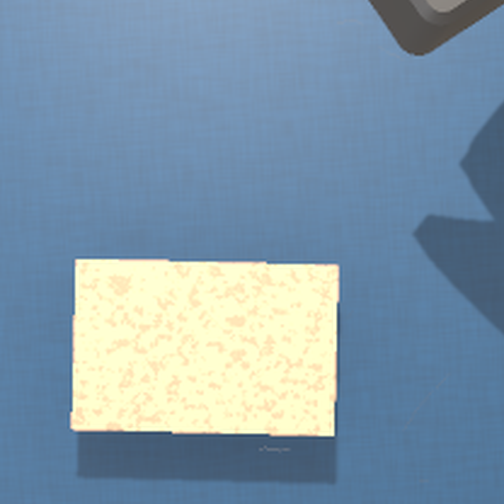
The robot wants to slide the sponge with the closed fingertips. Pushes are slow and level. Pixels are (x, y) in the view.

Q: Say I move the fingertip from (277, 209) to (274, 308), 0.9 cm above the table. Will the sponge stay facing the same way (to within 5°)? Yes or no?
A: No
